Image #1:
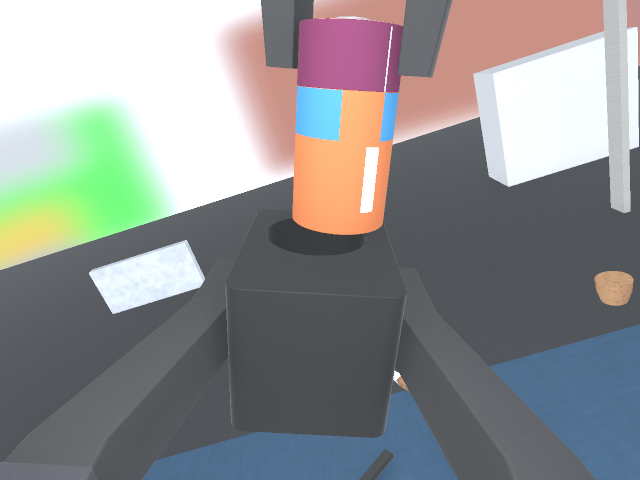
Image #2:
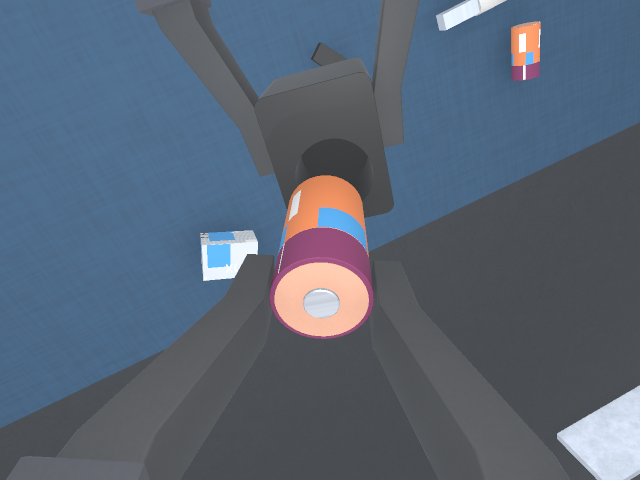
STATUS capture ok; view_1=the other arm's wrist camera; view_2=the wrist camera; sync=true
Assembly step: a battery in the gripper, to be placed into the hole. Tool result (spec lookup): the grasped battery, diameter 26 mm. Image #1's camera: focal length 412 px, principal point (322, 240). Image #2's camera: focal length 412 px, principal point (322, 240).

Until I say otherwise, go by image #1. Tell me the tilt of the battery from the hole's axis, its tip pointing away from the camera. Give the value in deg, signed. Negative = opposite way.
-2

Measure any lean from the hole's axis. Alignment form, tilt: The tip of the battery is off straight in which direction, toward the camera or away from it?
The tip is off straight by 2° toward the camera.

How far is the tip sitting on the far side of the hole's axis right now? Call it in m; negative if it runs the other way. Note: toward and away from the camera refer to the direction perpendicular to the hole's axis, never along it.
0.011

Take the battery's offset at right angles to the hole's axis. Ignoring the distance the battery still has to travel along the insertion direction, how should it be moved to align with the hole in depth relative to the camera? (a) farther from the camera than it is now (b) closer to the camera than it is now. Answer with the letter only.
b
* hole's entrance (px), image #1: (316, 234)
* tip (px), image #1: (337, 219)
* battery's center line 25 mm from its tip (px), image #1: (344, 130)
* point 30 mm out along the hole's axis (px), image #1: (323, 116)
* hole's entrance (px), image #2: (334, 177)
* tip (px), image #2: (325, 209)
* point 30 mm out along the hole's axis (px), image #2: (333, 217)
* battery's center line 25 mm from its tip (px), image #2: (323, 247)
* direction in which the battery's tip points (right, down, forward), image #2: [0.03, -0.52, 0.85]
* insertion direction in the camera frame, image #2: [0.03, -0.50, 0.87]
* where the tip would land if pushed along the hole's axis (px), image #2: (325, 208)
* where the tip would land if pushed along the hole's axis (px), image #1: (337, 220)

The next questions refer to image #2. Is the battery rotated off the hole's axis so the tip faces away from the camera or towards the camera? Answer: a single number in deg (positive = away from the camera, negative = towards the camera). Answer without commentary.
-2

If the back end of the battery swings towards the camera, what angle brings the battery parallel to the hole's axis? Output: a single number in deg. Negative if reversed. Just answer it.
2

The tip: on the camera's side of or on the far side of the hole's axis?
far side

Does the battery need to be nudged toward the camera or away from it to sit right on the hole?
Toward it
